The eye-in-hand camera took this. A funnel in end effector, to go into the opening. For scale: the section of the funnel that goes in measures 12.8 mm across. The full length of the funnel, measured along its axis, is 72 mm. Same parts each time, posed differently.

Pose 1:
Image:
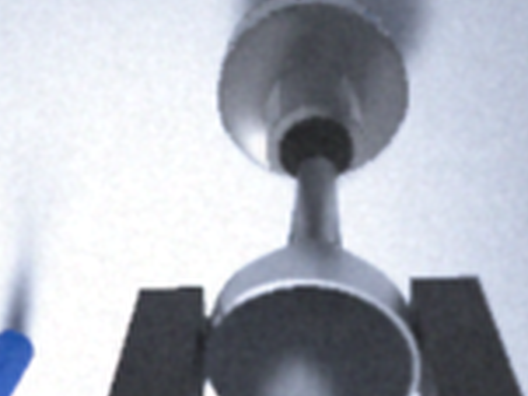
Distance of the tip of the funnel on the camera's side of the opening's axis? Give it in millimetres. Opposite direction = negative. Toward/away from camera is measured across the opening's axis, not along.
-5
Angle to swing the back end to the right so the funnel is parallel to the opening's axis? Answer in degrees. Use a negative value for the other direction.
+3
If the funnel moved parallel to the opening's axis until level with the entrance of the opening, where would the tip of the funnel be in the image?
[316, 170]
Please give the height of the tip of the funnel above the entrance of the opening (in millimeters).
2 mm

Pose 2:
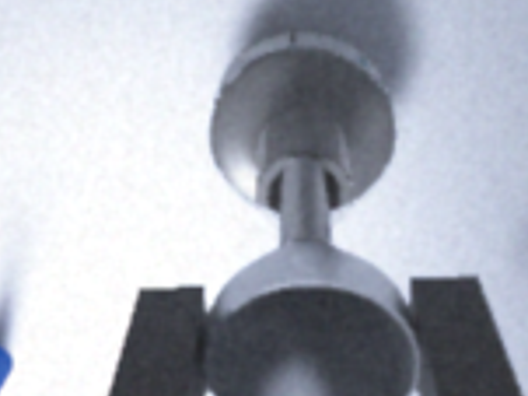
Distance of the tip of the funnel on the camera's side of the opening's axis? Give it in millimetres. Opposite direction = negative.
+8
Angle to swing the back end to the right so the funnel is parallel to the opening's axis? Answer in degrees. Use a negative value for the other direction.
0
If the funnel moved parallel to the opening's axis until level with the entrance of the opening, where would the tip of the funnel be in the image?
[302, 169]
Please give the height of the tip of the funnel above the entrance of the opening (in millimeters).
2 mm

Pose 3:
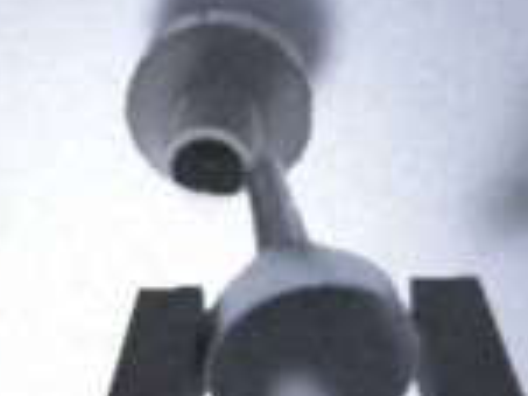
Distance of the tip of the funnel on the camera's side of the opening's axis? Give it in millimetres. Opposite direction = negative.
+3
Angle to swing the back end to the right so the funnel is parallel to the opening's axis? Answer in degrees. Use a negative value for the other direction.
-9
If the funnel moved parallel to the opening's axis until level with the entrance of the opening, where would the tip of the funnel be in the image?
[264, 168]
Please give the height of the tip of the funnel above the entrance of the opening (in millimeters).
3 mm

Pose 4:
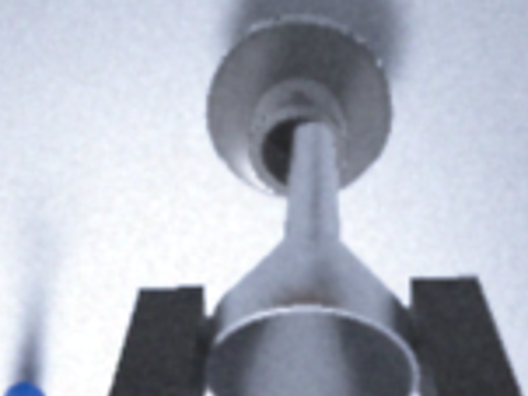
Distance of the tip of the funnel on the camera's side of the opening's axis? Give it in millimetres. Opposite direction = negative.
+6
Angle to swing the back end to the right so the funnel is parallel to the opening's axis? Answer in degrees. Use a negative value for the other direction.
+2
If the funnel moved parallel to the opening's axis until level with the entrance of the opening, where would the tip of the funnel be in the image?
[313, 129]
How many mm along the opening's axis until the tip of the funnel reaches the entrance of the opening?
Can't tell exactly from this far: probably 0 to 17 mm. A closer look would settle it.

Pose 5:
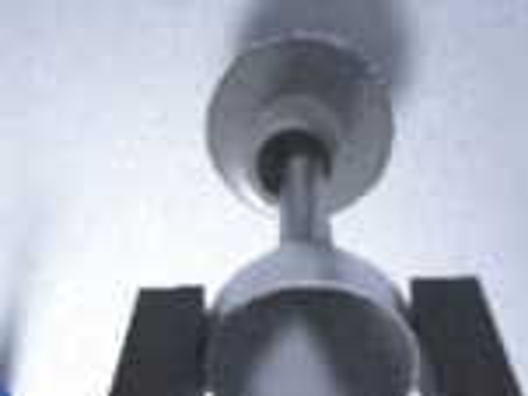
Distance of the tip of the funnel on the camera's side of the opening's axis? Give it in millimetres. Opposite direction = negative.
-1
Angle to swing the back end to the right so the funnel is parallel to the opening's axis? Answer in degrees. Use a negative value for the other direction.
-4
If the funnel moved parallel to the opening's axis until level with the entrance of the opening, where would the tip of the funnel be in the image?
[303, 172]
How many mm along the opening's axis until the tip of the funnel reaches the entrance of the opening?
Can't tell exactly from this far: probably 0 to 10 mm. A closer look would settle it.

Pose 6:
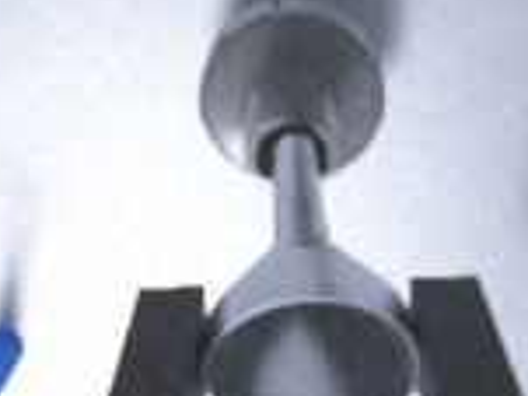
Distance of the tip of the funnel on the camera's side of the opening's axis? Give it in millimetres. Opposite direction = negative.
+6
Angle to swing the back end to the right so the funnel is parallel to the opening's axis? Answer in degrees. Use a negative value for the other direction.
-2
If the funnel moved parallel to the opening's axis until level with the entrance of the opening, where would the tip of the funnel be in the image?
[294, 139]
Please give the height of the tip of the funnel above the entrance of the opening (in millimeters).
7 mm
